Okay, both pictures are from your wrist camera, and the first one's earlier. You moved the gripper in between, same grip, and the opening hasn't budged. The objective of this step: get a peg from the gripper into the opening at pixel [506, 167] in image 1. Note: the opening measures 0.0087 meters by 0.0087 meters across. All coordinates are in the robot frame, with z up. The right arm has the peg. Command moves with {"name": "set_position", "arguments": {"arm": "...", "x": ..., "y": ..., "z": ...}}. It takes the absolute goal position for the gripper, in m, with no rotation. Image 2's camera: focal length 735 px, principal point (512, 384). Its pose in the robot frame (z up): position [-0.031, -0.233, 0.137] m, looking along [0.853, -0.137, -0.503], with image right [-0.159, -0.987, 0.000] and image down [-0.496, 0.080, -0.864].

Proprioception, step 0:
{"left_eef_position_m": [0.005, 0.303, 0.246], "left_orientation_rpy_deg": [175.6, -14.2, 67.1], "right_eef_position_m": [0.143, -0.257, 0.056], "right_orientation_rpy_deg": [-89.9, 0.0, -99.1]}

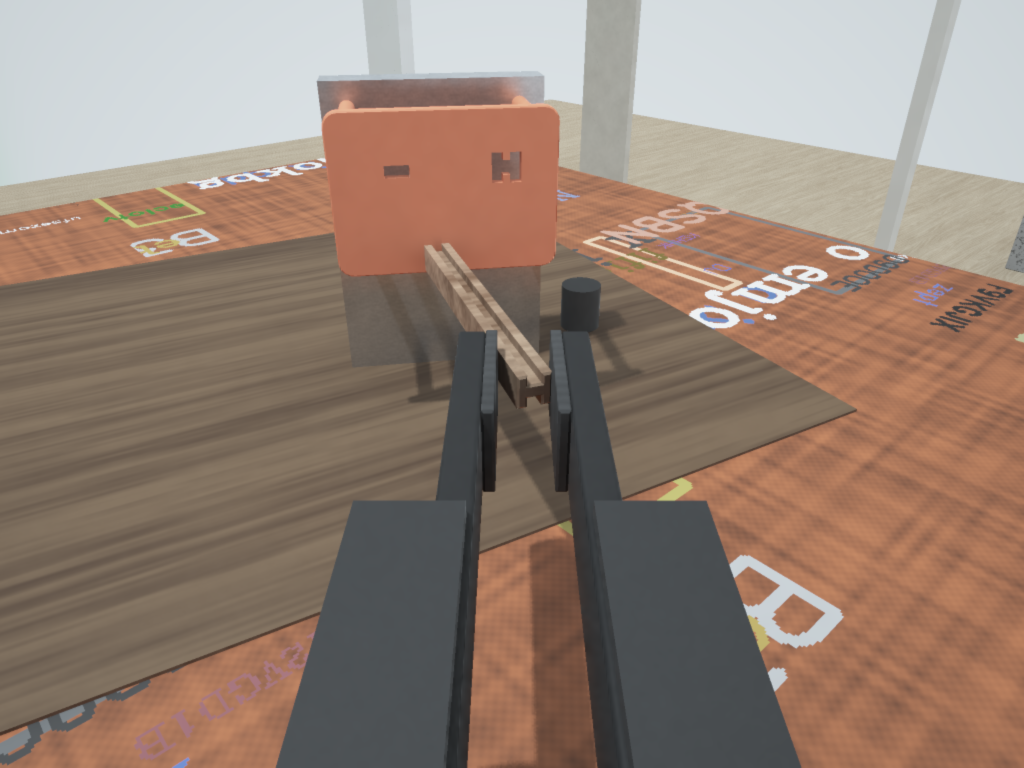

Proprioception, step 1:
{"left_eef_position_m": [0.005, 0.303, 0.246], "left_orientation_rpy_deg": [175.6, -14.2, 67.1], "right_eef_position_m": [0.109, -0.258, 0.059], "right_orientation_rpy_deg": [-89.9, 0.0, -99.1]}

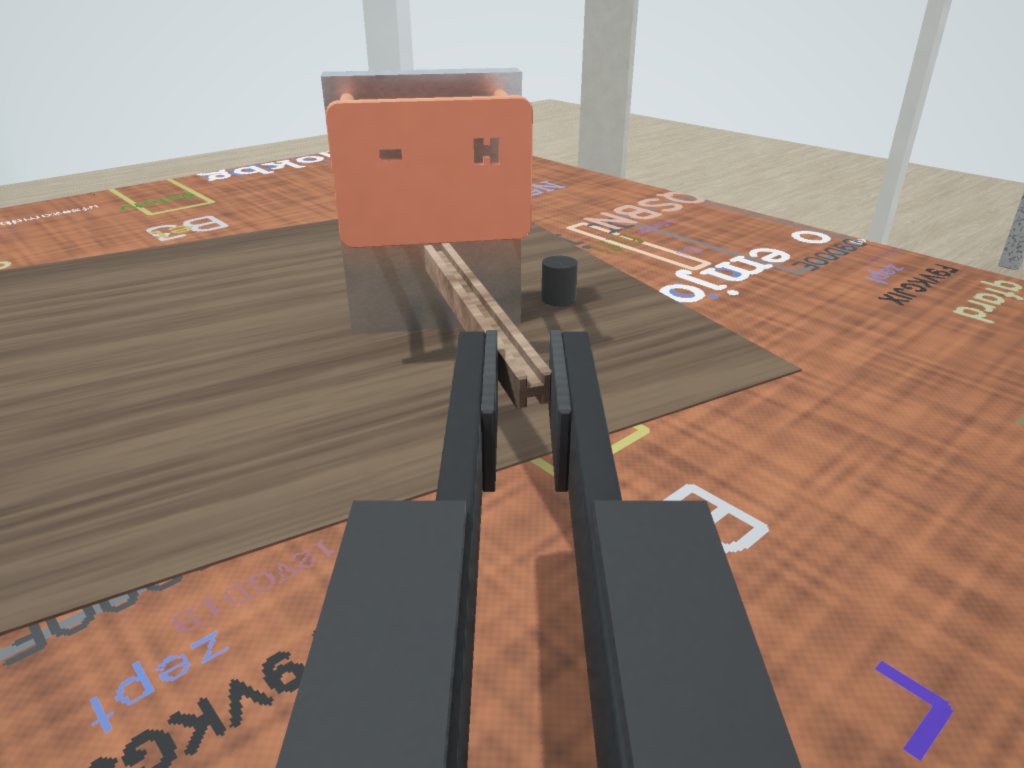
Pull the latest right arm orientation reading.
[-89.9, 0.0, -99.1]
